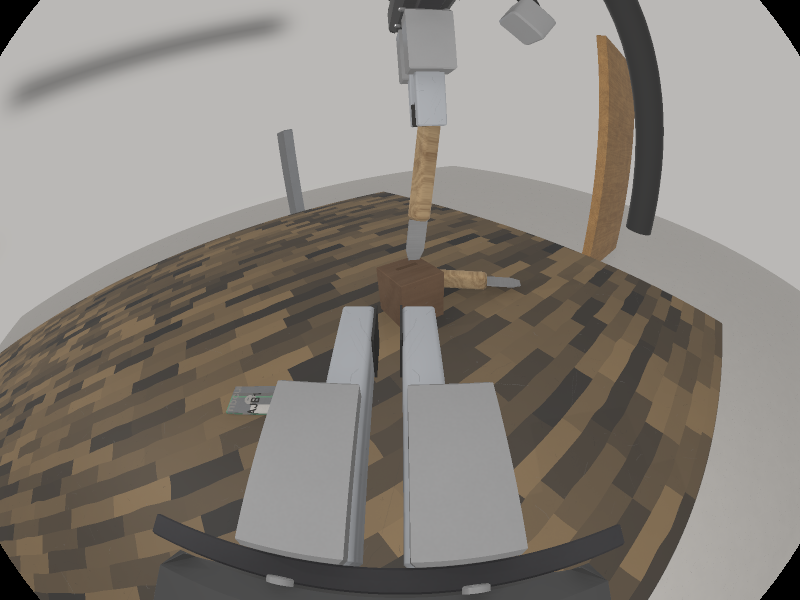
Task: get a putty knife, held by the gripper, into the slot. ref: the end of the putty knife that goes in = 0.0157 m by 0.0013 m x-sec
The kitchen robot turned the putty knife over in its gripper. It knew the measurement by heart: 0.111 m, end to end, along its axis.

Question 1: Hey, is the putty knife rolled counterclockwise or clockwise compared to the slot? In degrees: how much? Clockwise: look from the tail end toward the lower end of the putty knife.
Clockwise, 2°
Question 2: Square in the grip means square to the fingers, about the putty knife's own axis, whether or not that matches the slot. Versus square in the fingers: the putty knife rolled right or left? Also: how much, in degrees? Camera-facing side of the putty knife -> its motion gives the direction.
Right, 23°
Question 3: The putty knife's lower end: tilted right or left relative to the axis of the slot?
Left
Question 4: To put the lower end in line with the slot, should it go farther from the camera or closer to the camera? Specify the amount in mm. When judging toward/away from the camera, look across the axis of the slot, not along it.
Closer, 5.7 mm
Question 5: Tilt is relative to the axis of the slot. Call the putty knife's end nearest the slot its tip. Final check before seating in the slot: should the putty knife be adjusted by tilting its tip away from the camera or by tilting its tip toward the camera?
It should be adjusted by tilting its tip 8° away from the camera.
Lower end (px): x=413, y=259
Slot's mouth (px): x=406, y=266
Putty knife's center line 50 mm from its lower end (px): x=421, y=195
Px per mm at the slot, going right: 1.3
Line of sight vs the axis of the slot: 64°
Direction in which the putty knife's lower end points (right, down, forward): [-0.10, 0.90, 0.42]
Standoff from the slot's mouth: 2.6 mm
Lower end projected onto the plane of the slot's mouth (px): x=413, y=262
